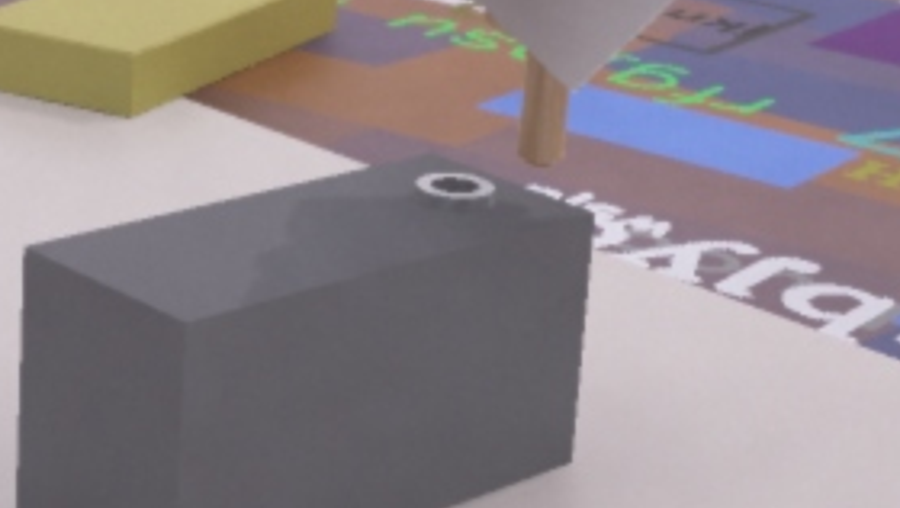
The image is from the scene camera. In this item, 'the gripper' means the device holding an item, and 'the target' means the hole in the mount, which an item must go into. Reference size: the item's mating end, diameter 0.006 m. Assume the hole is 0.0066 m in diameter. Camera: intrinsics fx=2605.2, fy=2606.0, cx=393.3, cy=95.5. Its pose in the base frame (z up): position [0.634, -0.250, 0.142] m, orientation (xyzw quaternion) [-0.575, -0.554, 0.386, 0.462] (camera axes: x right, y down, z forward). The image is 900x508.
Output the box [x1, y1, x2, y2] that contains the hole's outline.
[430, 177, 480, 193]

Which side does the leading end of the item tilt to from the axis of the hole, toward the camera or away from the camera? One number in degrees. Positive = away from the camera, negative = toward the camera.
10

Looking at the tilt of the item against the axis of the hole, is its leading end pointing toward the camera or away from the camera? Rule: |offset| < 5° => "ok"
away

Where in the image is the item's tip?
[540, 160]

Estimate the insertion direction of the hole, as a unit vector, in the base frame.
[0.00, 0.00, -1.00]

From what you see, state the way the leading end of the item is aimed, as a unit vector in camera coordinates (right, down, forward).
[-0.05, 0.89, 0.44]

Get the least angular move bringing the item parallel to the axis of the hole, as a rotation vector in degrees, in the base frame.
[-2, -10, 0]

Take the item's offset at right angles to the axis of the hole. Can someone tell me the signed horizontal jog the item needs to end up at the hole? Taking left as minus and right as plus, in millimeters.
-10.8 mm

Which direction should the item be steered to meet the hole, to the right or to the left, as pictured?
It should be steered to the left.

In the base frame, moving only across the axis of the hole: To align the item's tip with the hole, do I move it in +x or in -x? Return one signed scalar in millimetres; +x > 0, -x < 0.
1.4

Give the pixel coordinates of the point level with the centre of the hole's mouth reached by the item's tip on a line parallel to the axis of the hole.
[537, 185]

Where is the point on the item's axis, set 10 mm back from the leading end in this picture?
[545, 91]
